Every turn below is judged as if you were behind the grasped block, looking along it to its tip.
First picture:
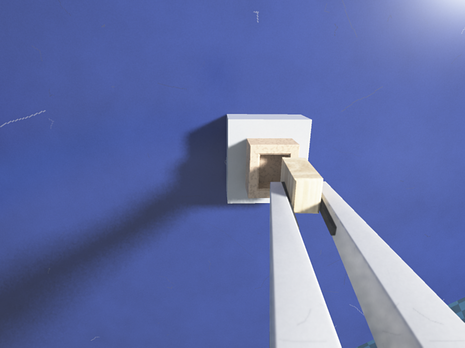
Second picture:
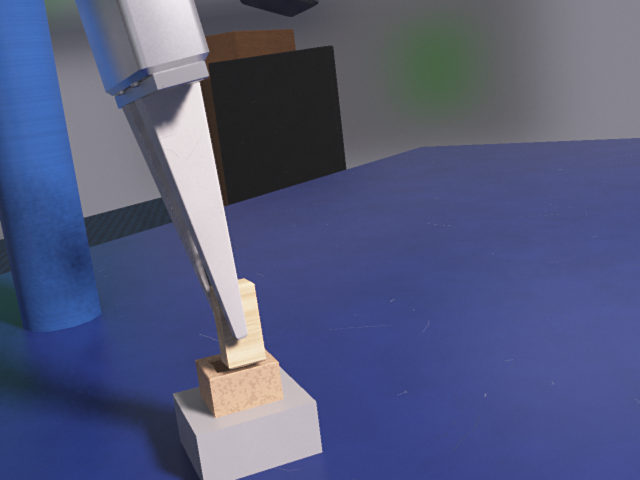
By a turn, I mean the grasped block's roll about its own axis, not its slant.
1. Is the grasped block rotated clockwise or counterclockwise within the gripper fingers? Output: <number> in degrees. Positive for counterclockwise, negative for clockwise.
-2
